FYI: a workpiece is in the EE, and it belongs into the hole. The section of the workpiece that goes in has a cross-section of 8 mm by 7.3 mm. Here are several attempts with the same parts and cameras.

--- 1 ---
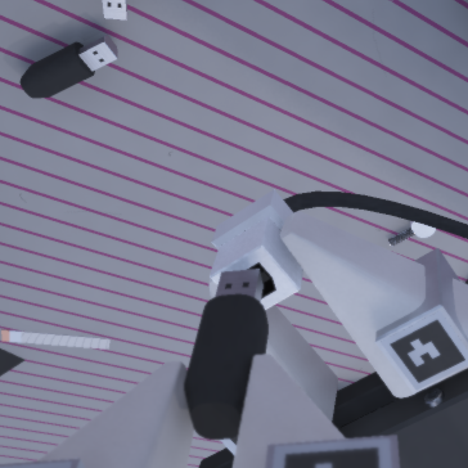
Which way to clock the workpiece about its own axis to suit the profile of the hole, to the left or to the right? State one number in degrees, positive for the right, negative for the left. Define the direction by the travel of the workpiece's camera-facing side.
-29

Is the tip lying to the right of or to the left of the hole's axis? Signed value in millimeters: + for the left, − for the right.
2

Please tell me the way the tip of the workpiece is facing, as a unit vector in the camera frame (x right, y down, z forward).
[-0.02, -0.60, 0.80]

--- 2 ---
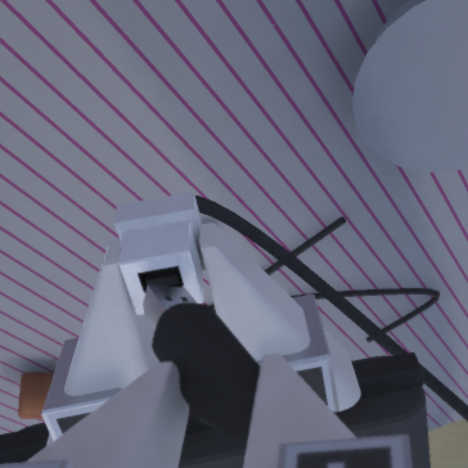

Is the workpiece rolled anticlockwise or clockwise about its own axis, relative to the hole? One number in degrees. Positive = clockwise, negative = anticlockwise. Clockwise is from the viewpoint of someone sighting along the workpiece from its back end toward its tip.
29

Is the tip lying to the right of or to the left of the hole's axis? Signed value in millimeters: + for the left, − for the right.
0

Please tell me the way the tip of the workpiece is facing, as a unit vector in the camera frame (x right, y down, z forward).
[-0.55, -0.48, 0.69]

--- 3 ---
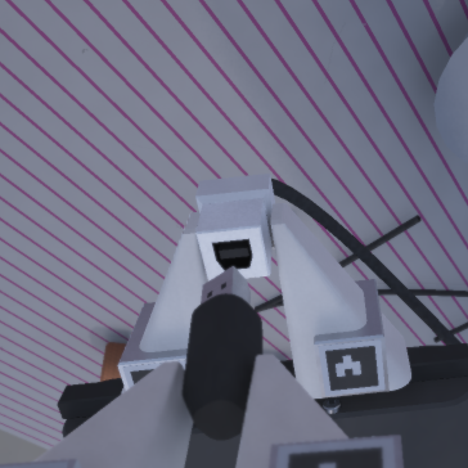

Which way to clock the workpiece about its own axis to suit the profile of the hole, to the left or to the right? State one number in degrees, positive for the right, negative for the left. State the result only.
27

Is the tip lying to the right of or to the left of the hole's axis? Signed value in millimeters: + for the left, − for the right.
0

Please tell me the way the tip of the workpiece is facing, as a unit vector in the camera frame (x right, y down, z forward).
[-0.12, -0.58, 0.80]

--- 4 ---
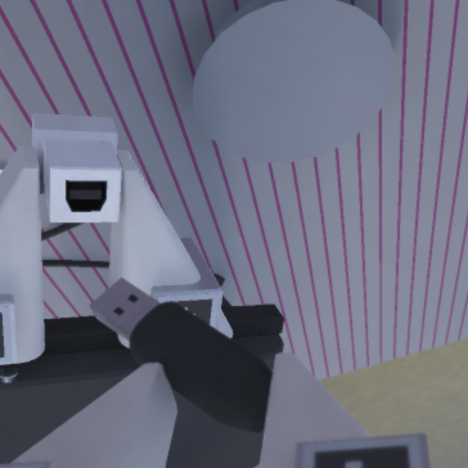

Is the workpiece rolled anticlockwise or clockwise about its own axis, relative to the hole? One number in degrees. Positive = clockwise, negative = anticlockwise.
-24

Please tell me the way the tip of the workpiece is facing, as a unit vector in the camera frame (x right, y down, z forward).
[-0.81, -0.47, 0.34]

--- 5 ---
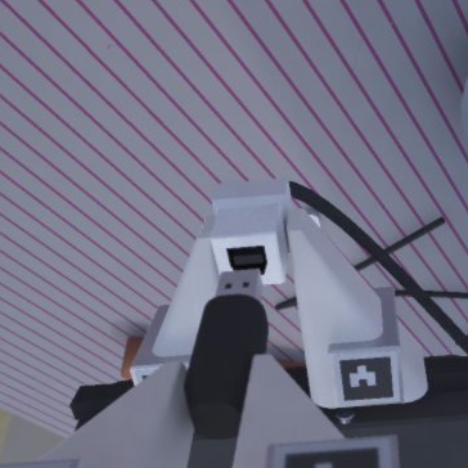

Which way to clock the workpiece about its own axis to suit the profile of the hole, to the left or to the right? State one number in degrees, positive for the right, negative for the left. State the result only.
0

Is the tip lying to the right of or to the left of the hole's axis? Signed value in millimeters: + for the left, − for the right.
0

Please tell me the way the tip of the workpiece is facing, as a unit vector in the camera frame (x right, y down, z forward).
[-0.02, -0.60, 0.80]

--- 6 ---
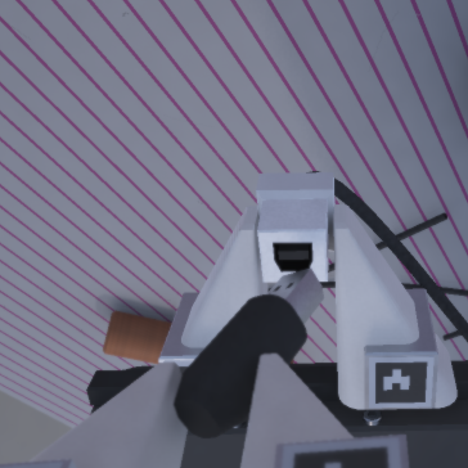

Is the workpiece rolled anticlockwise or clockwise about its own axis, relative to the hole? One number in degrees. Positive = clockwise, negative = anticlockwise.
-30

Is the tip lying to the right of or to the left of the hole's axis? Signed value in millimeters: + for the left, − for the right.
-3

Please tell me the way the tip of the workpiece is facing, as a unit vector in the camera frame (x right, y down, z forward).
[0.41, -0.58, 0.70]

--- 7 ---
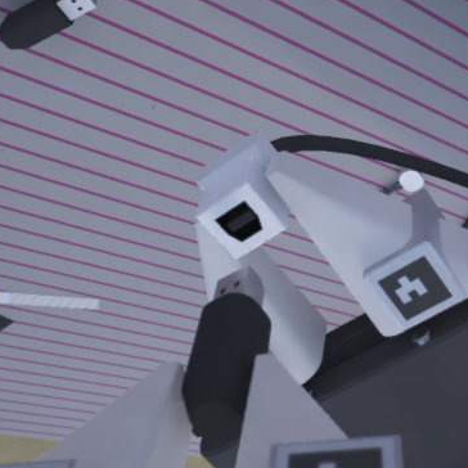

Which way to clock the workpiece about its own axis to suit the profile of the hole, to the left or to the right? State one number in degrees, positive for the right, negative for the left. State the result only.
-4

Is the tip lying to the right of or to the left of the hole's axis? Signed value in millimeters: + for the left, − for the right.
-3

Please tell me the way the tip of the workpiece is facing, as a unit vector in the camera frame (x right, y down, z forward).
[-0.02, -0.60, 0.80]

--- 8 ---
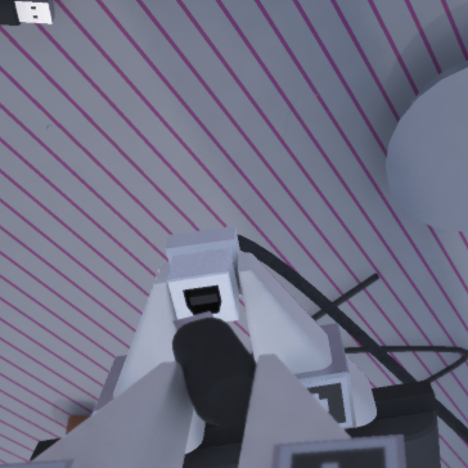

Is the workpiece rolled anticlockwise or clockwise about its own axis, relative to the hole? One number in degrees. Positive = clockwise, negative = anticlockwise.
0

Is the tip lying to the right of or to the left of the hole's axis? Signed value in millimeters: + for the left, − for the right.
1

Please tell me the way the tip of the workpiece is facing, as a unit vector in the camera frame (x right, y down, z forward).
[-0.37, -0.25, 0.89]
